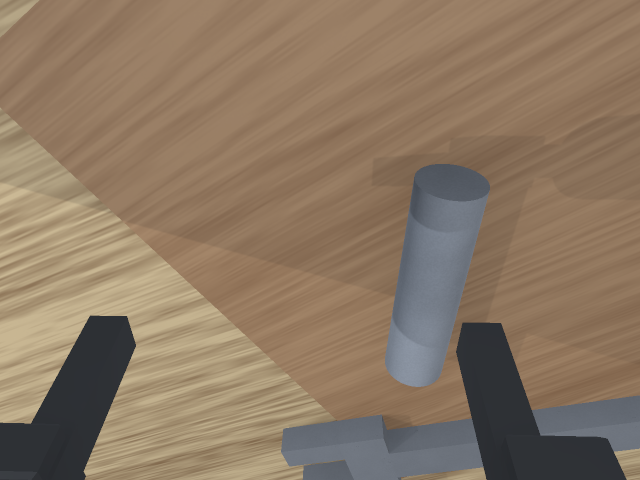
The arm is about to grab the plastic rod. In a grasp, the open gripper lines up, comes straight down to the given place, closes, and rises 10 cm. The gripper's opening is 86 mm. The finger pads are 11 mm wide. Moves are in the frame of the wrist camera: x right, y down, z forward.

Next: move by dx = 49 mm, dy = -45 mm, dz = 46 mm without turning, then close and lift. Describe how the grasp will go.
It's held firmly, and lifts cleanly.

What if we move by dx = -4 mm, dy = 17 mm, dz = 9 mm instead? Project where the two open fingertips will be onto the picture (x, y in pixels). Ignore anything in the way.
[130, 383] and [435, 390]

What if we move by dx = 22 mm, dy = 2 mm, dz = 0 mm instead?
[215, 335] and [543, 341]

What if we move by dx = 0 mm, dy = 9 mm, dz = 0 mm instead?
[132, 364] and [458, 370]
